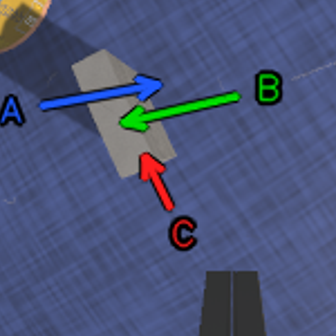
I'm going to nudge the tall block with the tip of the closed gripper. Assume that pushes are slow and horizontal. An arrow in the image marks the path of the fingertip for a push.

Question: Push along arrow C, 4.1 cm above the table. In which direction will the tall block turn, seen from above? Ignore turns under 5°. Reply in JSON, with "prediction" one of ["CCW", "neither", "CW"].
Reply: {"prediction": "neither"}
